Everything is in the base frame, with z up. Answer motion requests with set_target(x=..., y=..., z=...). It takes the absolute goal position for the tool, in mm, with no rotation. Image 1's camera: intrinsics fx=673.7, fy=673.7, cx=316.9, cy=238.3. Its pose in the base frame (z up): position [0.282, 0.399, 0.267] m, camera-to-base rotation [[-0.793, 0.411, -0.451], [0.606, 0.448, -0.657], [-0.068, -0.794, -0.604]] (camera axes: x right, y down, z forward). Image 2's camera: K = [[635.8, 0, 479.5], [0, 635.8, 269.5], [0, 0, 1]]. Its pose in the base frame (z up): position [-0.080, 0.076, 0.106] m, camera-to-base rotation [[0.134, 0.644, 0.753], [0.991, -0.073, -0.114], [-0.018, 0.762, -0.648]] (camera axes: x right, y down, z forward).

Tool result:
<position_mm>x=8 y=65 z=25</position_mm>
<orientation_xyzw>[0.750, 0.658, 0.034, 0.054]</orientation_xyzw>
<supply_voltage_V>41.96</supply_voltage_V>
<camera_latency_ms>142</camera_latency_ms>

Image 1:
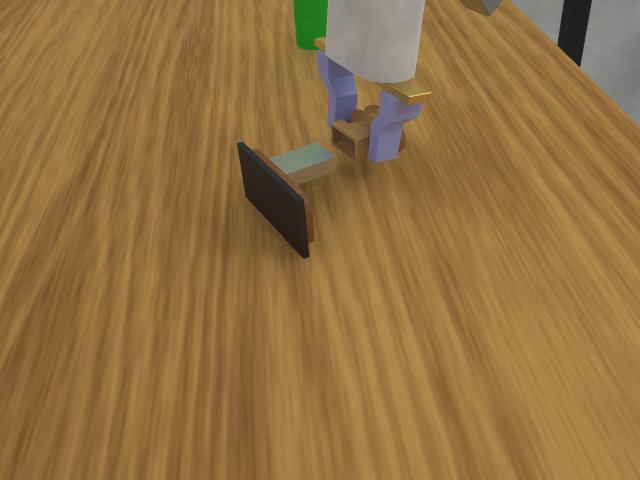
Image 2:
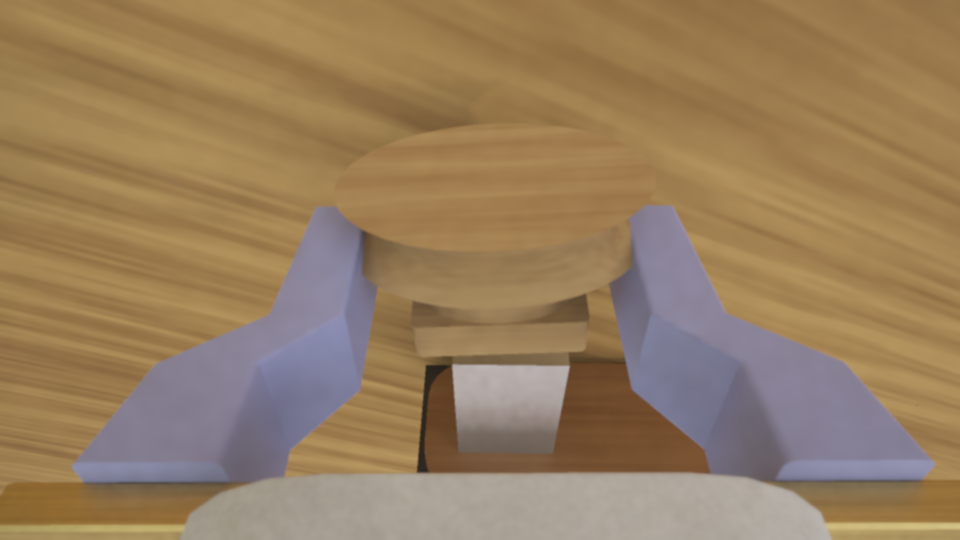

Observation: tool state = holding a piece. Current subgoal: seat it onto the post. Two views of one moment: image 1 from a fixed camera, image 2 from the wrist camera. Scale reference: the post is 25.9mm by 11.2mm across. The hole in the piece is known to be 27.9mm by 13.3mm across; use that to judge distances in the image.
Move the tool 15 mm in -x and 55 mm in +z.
set_target(x=-7, y=65, z=80)
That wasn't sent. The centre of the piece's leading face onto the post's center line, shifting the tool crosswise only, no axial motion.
set_target(x=8, y=68, z=20)
